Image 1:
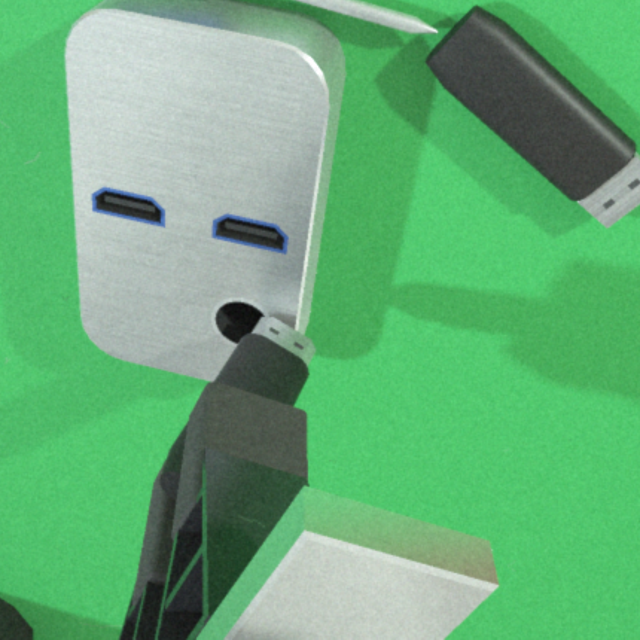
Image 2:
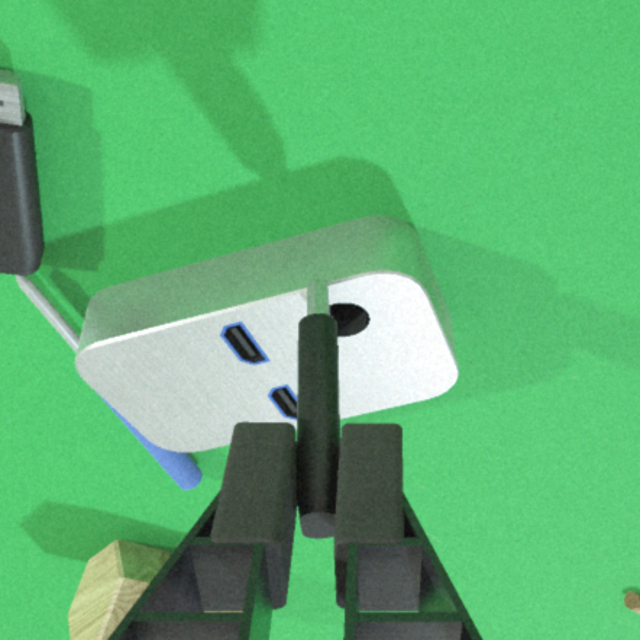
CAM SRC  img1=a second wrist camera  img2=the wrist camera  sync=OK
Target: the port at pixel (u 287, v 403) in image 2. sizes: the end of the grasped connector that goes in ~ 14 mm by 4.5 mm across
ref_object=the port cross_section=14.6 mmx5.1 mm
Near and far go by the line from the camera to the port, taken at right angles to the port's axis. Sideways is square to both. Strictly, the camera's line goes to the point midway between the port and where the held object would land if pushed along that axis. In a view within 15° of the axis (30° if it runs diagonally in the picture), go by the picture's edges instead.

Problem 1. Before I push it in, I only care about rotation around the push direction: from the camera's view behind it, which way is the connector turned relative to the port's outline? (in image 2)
Clockwise
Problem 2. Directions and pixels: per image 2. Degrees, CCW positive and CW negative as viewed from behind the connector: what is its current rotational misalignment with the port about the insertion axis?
-18°
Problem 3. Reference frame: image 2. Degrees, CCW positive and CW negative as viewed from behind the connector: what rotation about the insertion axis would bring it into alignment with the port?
18°
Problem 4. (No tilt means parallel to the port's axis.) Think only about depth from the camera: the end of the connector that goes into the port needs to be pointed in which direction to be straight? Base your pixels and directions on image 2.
Away from the camera
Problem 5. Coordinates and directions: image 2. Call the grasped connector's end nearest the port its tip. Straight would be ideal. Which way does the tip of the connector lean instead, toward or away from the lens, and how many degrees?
Toward the lens, 6°
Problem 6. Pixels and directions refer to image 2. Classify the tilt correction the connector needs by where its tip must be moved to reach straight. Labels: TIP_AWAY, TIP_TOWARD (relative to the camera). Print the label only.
TIP_AWAY
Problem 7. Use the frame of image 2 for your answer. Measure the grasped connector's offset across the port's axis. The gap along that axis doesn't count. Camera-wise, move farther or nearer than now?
Farther
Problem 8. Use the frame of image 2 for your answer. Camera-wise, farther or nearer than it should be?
Nearer
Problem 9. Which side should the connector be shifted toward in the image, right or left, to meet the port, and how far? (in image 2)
Left, 7.1 mm
